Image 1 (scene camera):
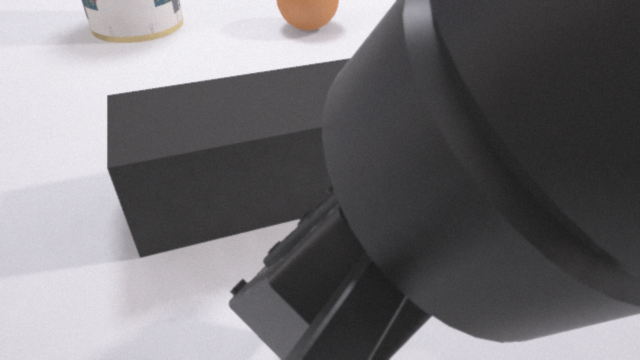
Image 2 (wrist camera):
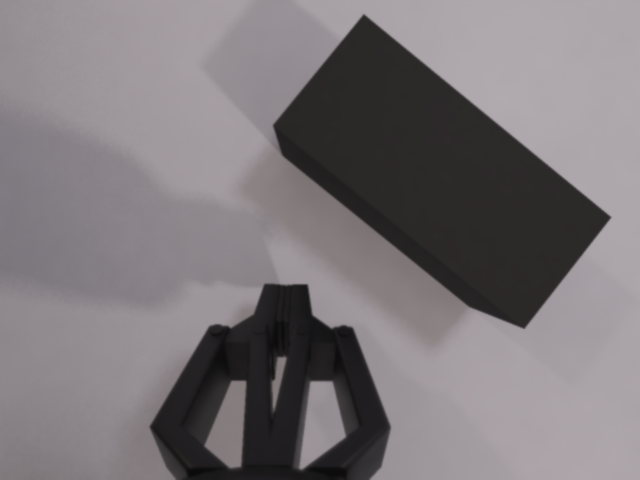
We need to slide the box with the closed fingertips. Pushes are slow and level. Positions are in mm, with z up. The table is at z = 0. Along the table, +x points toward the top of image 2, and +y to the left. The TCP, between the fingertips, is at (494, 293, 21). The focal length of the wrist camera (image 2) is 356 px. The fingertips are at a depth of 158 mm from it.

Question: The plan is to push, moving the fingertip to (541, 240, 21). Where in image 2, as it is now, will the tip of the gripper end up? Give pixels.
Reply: (405, 198)

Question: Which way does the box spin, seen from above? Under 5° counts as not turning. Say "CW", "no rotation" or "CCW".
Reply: no rotation

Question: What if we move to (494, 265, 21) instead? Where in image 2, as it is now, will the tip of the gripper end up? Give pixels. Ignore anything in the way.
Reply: (350, 302)
